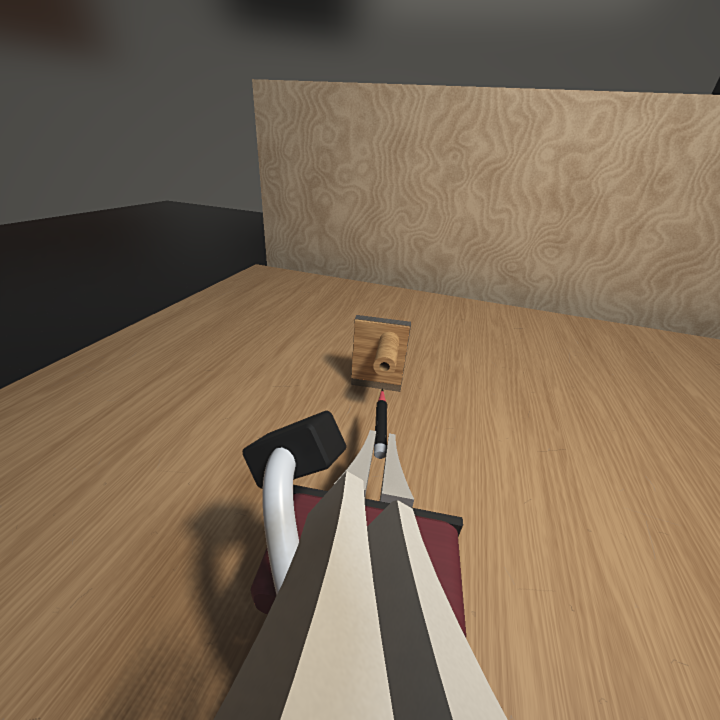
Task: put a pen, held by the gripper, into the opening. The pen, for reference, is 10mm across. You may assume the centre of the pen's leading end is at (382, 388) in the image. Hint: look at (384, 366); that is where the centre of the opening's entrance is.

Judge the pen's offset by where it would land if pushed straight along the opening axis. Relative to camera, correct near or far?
Near
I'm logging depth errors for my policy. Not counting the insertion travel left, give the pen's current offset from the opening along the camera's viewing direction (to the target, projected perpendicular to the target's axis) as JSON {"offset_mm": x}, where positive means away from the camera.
{"offset_mm": 13.0}
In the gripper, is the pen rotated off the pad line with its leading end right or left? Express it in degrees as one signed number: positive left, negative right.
5
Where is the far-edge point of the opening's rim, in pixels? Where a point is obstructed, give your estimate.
(383, 371)
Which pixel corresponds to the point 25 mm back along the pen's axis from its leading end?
(381, 404)
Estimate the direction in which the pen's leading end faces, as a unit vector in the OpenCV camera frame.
[0.07, -0.53, 0.85]
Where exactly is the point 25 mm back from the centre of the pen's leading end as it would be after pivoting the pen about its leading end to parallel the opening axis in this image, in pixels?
(379, 404)
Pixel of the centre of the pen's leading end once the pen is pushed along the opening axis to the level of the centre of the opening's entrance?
(384, 377)
